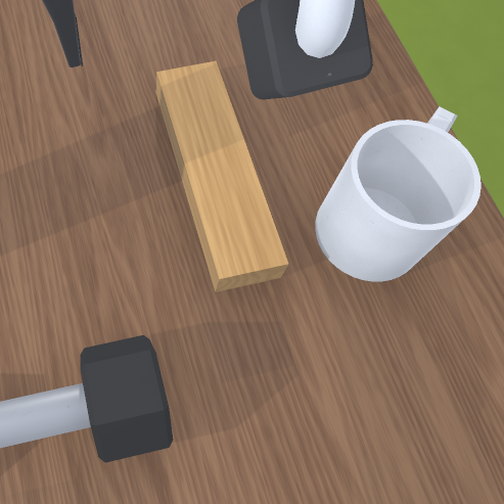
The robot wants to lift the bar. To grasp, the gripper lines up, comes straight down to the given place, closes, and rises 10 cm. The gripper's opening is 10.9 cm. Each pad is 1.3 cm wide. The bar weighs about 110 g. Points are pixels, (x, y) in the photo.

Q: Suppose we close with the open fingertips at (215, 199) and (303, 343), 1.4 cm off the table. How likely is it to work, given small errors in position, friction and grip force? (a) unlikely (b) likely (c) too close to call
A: a
